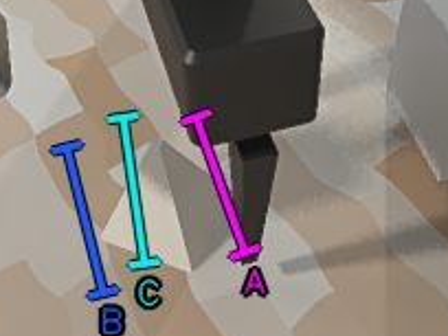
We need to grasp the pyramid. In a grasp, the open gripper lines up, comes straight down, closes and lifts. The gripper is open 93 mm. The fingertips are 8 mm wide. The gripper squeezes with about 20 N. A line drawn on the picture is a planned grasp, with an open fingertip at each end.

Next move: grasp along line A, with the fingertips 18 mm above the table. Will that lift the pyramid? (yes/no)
no
